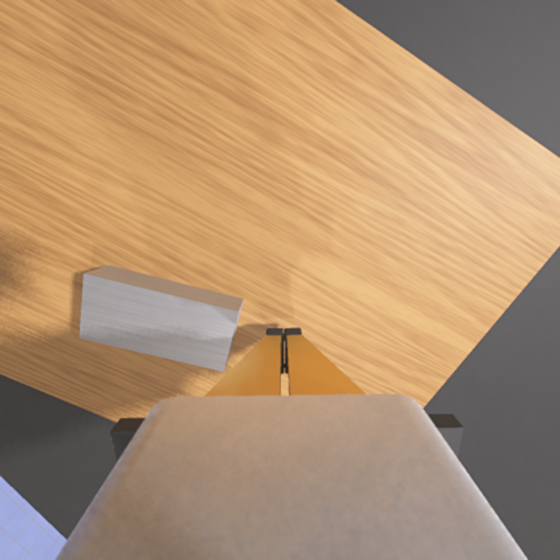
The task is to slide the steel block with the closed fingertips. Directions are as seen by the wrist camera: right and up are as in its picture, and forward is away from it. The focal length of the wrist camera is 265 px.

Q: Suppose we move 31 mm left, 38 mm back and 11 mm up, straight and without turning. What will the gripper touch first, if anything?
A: Nothing

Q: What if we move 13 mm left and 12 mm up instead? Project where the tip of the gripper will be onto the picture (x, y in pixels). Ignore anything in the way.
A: (261, 312)

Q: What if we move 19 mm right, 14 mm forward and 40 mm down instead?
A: (314, 394)

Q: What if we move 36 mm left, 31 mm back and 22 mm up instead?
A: (204, 298)
